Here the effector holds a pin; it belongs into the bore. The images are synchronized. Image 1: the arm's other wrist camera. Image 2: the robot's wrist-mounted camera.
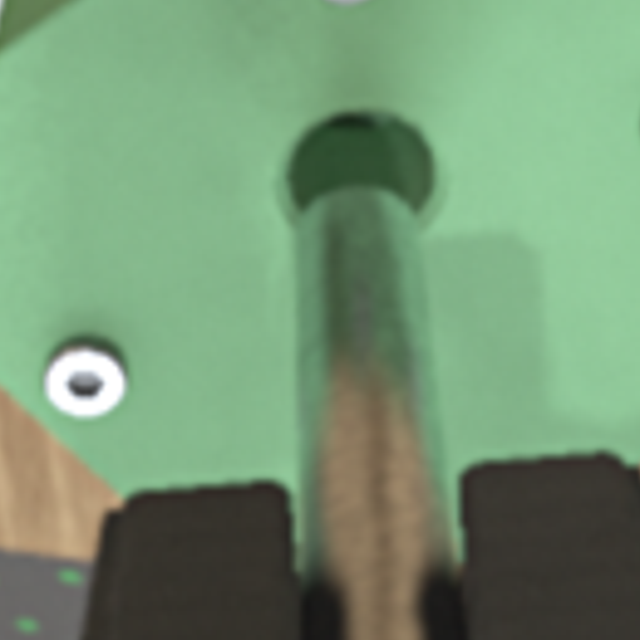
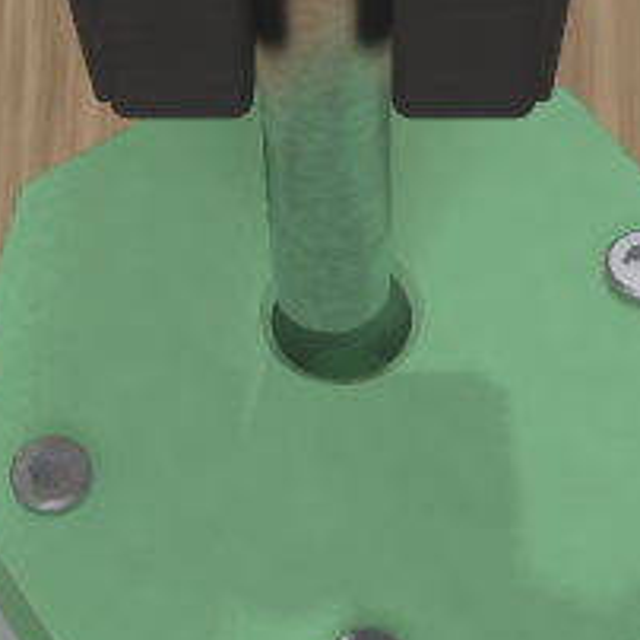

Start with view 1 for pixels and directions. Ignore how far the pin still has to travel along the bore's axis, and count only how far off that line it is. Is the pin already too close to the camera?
No

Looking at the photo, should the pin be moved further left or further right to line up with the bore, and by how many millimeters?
Further right, 0.6 mm

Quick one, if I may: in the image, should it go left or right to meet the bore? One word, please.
right
